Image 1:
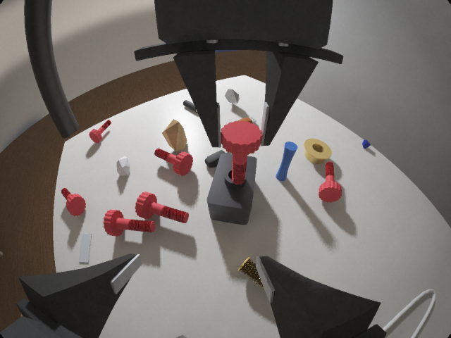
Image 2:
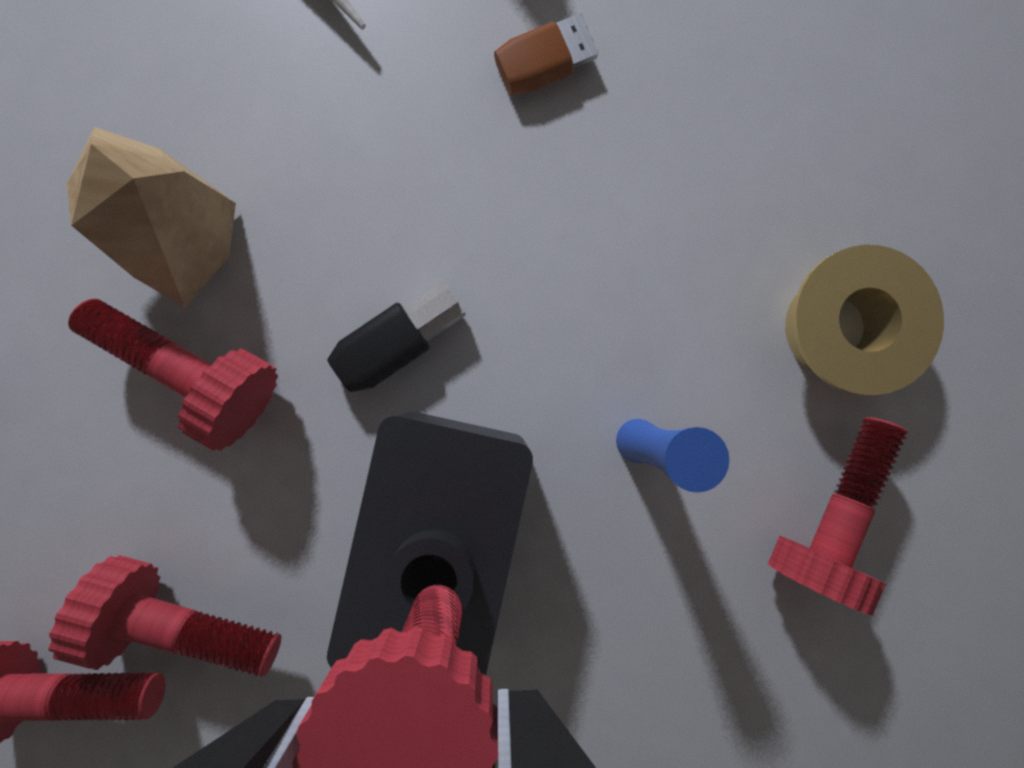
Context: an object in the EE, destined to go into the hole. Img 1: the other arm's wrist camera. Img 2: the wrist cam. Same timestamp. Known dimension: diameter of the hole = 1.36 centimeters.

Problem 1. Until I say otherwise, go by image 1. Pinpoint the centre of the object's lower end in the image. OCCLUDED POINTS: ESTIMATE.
(238, 179)
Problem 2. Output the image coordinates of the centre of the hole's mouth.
(235, 174)
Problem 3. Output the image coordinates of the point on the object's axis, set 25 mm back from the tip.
(239, 160)
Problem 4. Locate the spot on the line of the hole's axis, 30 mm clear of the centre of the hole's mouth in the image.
(236, 150)
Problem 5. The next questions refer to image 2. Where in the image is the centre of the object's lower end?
(437, 609)
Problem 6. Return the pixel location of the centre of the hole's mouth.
(428, 582)
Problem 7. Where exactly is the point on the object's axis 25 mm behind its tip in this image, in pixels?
(423, 660)
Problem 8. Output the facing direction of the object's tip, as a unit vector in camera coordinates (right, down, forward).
[-0.03, 0.02, 1.00]
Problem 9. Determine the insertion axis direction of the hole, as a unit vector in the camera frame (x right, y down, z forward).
[-0.03, 0.02, 1.00]
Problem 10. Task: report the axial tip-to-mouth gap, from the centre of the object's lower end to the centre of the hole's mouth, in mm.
0
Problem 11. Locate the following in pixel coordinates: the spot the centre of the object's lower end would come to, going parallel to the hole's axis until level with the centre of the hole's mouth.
(437, 608)
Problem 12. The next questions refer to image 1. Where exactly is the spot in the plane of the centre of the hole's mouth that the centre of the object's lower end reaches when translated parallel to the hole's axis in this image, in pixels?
(238, 179)
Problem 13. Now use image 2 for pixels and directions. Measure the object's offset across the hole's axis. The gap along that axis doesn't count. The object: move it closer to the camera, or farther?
Closer
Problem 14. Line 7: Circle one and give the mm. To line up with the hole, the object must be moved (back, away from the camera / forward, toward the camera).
Forward, toward the camera, 5 mm
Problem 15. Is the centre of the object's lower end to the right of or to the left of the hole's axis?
right
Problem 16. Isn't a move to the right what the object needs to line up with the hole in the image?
No
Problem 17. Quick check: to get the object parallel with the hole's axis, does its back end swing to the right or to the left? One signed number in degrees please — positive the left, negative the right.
0
